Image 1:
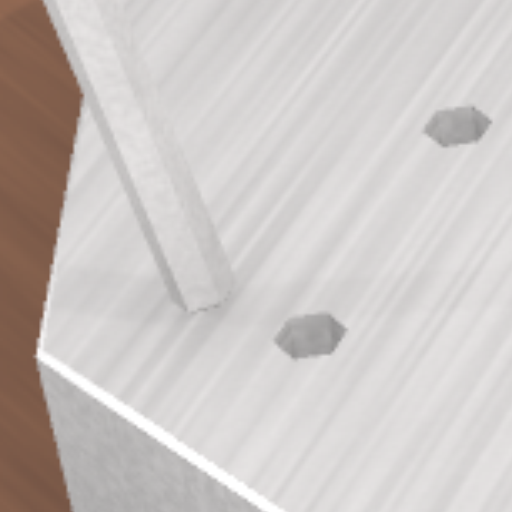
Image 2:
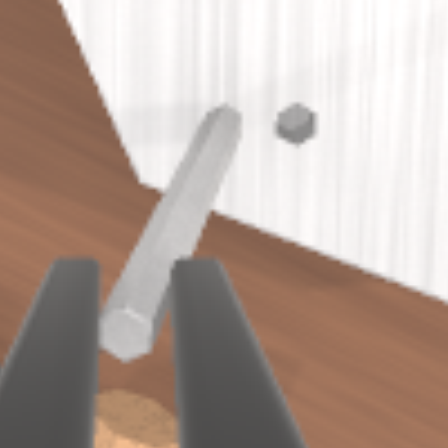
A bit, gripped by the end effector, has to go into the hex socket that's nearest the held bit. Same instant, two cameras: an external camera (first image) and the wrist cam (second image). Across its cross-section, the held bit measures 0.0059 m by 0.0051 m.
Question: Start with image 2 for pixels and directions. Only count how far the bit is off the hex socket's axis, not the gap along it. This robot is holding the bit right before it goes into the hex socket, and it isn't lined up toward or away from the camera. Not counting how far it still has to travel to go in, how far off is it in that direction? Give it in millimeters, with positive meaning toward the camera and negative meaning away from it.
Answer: +3.6 mm
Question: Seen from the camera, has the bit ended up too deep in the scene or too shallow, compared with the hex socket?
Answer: Too shallow
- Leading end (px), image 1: [206, 295]
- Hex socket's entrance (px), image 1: [310, 335]
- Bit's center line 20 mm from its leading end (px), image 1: [127, 109]
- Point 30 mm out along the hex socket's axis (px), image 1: [261, 58]
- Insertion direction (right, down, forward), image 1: [0.05, 0.78, 0.63]
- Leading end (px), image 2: [224, 122]
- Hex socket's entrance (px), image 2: [296, 124]
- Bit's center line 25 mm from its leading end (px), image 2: [195, 184]
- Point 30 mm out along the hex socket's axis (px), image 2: [324, 202]
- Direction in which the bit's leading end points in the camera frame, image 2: [0.21, -0.25, 0.95]
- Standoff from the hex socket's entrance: 1.5 mm
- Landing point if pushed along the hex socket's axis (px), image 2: [224, 119]
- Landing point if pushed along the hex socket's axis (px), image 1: [208, 308]
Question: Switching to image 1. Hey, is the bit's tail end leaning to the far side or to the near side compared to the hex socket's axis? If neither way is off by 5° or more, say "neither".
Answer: Far side
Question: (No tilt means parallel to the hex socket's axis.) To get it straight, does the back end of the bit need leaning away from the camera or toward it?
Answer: Toward the camera
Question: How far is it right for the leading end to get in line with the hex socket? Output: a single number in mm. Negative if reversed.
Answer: +8.2
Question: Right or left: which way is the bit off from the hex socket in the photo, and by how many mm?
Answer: Left, 8.2 mm
